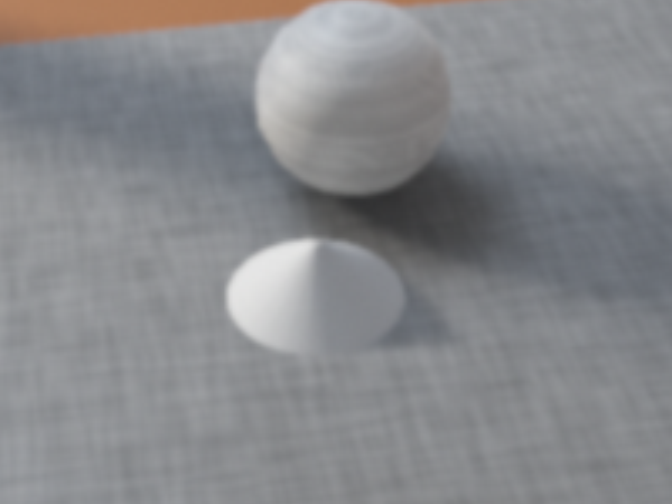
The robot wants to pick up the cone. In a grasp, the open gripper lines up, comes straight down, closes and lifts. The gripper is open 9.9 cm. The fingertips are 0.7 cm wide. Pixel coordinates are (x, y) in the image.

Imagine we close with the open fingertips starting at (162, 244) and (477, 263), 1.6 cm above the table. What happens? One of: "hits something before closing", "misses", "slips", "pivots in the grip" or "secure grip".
slips
